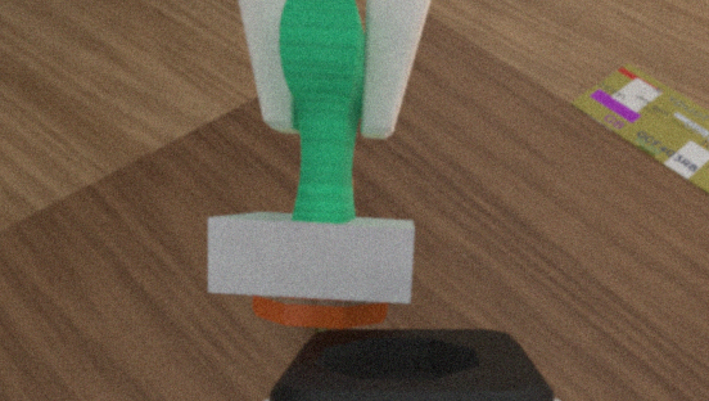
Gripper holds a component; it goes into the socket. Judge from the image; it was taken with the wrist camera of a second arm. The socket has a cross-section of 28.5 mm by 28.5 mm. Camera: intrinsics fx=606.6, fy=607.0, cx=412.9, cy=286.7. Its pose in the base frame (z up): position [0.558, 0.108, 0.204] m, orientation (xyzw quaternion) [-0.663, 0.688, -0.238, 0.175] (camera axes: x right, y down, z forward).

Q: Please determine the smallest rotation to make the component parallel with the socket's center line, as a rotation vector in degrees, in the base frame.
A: [-2, 0, 2]

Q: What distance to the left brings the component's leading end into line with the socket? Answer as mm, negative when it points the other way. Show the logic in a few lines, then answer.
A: Tip at (323, 314), socket at (398, 356)
Gap along the axis ≈ 3.4 mm
Pushed straight in, it lands at (323, 329)
Its miss has a component of 74.3 px to the left
Scale that way ≈ 5.05 px/mm
Offset = 74.3 / 5.05 = 14.7 mm
So: -14.7

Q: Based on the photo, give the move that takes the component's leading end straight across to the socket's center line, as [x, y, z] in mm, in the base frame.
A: [-15.7, -14.7, 17.3]

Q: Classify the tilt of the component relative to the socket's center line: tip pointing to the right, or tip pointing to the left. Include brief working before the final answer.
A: Tip at (323, 314)
50 mm back along its center line: (331, 73)
If it were straight, that would be at (318, 73)
The difference has a component of 13.6 px to the right
At about 4.96 px/mm, that's 13.6 / 4.96 = 2.7 mm
Its back end leans asin(2.7 / 50) = 3° that way, so its tip points to the left
So: left

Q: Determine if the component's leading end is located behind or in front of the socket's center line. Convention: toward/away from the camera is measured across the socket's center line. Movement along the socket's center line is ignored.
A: behind

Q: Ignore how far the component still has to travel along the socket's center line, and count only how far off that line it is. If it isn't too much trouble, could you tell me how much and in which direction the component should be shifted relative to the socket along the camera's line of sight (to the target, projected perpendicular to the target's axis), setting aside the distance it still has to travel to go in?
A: 23.4 mm toward the camera

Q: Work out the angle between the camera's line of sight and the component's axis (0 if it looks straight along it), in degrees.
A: 79

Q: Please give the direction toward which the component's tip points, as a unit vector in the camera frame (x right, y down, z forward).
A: [-0.06, 0.99, 0.15]

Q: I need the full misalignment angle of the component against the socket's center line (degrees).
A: 3
